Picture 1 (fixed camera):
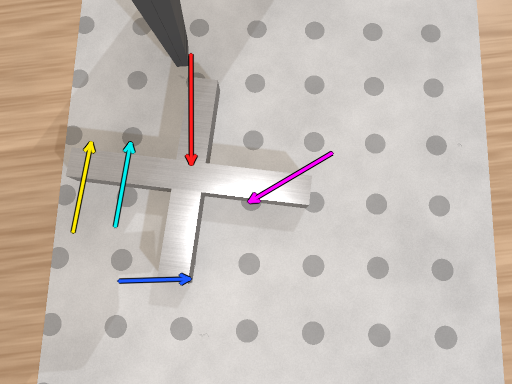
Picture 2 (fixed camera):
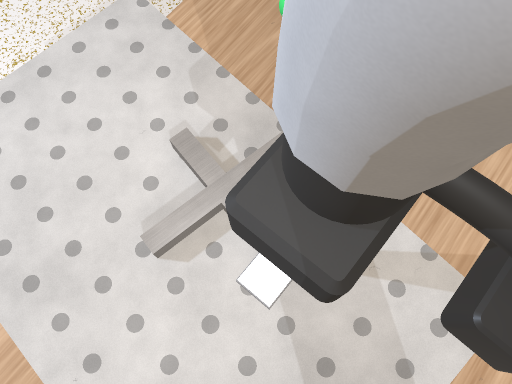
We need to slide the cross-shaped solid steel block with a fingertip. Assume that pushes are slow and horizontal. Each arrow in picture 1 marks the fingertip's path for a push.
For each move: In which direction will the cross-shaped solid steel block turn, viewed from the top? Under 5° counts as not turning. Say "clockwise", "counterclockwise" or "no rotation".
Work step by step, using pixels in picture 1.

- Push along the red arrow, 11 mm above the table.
Center of mass: (190, 178)
Path: (191, 54) to (191, 163)
Looking along the push, its line passes 1 mm left of the center of mass.
That leaves almost no lever to turn it.
Answer: no rotation
